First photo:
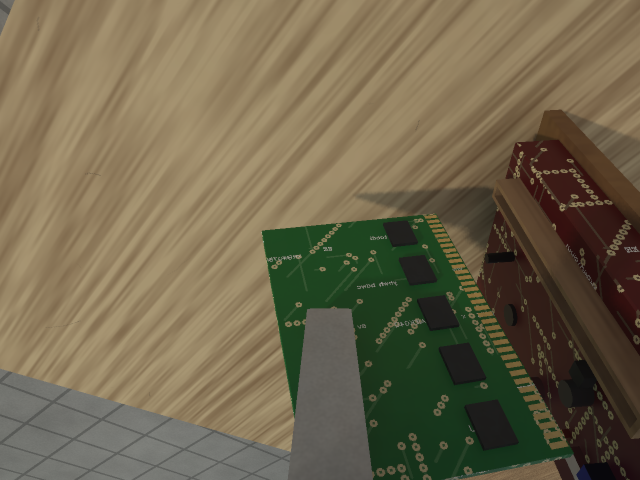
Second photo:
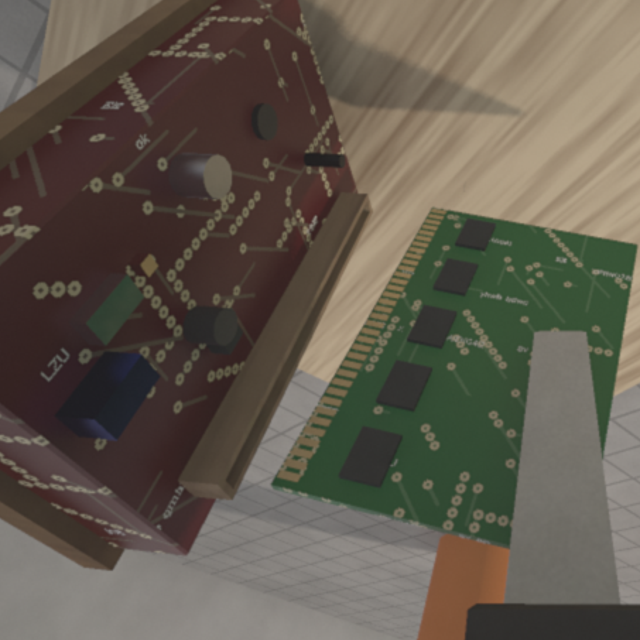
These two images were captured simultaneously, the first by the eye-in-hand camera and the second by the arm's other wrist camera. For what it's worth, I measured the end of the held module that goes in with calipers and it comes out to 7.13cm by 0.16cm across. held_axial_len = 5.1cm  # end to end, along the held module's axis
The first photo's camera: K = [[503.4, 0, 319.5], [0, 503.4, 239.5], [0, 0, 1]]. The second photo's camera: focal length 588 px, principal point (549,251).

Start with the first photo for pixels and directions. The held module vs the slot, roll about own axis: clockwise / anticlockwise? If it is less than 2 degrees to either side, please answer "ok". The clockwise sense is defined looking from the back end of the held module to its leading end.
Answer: ok
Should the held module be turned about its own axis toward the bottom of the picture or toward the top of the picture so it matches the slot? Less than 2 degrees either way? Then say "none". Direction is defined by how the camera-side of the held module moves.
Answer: none
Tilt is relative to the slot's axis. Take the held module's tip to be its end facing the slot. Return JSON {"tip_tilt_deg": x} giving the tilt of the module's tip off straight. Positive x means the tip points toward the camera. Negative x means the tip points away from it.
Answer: {"tip_tilt_deg": -7}
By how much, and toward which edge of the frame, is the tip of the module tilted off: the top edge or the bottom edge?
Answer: 3° toward the top edge
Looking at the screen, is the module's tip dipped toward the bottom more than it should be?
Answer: No
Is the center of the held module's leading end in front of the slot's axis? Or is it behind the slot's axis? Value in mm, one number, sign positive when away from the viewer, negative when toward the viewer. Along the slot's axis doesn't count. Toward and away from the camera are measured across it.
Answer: +1.8
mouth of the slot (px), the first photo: (549,281)
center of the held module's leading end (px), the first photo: (489,310)
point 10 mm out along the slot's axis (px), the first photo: (508,284)
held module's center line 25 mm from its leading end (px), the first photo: (390,323)
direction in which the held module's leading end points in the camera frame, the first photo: [0.98, -0.10, 0.18]
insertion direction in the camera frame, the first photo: [1.00, -0.07, 0.06]
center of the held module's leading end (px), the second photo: (368,318)
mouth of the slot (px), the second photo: (313,316)
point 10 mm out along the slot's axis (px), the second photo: (358,320)
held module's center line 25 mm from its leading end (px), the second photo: (488,343)
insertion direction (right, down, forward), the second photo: [-0.99, -0.06, 0.09]
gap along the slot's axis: 14.5 mm
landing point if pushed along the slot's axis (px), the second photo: (299,313)
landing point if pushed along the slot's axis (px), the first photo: (548,305)
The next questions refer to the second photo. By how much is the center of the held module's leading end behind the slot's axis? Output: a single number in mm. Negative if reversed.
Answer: -6.0
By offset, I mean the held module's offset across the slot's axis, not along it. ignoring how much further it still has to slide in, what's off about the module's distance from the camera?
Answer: it's too close
